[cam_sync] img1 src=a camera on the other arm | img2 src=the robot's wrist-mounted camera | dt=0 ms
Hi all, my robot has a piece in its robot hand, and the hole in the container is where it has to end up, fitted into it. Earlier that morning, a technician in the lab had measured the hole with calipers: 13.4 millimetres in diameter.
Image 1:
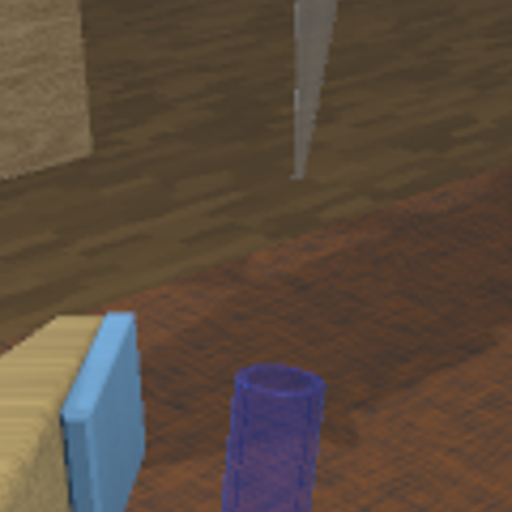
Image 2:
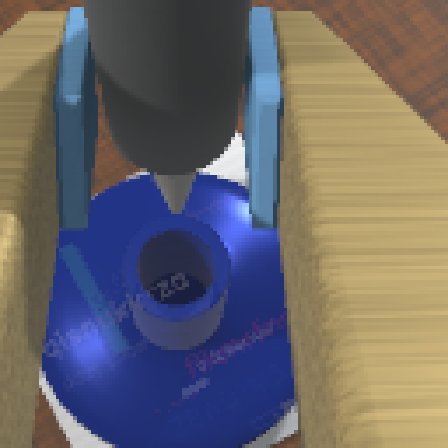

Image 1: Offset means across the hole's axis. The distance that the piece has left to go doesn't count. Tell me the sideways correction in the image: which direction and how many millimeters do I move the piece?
Right, 1.4 mm

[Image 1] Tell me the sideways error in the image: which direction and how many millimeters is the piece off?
Left, 1.4 mm

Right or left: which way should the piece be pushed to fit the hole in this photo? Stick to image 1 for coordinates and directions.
It should be pushed to the right.
